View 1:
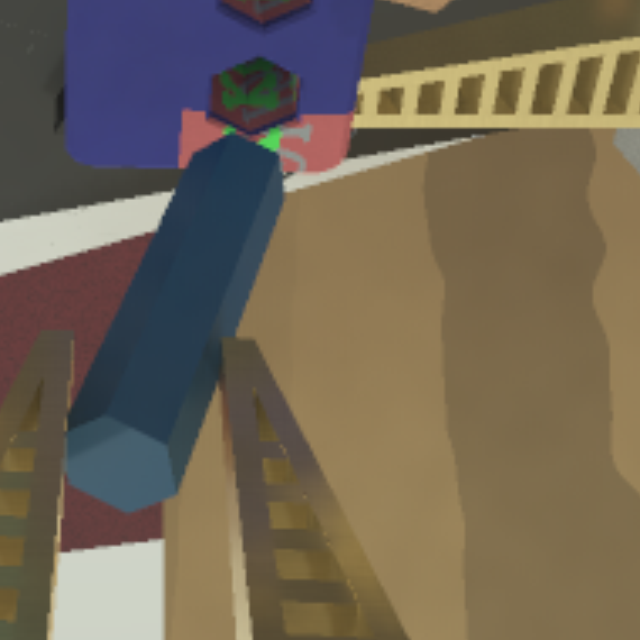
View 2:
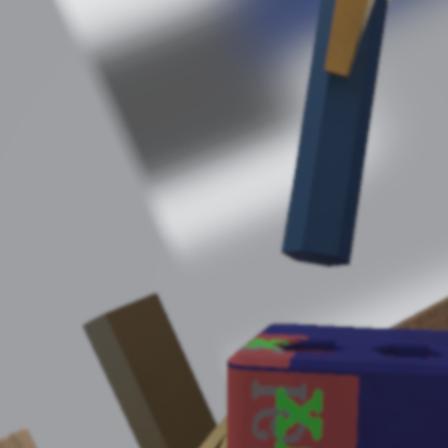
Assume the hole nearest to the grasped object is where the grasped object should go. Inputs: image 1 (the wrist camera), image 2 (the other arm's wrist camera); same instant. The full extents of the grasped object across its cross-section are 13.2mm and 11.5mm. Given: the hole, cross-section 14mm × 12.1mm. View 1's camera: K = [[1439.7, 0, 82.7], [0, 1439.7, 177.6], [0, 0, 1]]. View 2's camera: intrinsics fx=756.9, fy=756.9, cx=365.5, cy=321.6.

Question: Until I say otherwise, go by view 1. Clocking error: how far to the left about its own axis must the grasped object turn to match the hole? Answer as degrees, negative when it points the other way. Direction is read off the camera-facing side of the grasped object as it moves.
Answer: -13

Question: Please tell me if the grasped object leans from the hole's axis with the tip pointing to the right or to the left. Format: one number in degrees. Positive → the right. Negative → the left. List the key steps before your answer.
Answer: Tip at (238, 175)
50 mm back along its center line: (128, 439)
If it were straight, that would be at (265, 487)
The difference has a component of 131.1 px to the left
At about 9.81 px/mm, that's 131.1 / 9.81 = 13.4 mm
Its rear end leans asin(13.4 / 50) = 16° that way, so its tip points to the right
Answer: 16

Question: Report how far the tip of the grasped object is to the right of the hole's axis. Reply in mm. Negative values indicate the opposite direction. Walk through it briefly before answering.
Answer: Tip at (238, 175), hole at (255, 100)
Gap along the axis ≈ 16.0 mm
Pushed straight in, it lands at (232, 100)
Its miss has a component of 22.8 px to the left
Scale that way ≈ 7.32 px/mm
Offset = 22.8 / 7.32 = 3.1 mm
Answer: -3.1

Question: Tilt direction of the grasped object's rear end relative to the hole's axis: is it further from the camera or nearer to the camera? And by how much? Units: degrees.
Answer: nearer, 8 deg
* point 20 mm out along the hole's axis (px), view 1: (265, 194)
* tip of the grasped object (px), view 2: (315, 258)
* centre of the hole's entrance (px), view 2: (312, 345)
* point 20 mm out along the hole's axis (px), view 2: (315, 238)
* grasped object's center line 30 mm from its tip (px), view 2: (338, 108)
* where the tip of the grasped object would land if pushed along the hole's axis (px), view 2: (313, 342)

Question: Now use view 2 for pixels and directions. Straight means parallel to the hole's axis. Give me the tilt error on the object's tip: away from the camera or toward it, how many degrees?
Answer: Toward the camera, 16°

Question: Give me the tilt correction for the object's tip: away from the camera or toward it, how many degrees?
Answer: Away from the camera, 16°

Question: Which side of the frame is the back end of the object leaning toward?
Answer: Right

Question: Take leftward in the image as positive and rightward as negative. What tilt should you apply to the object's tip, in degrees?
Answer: -7°
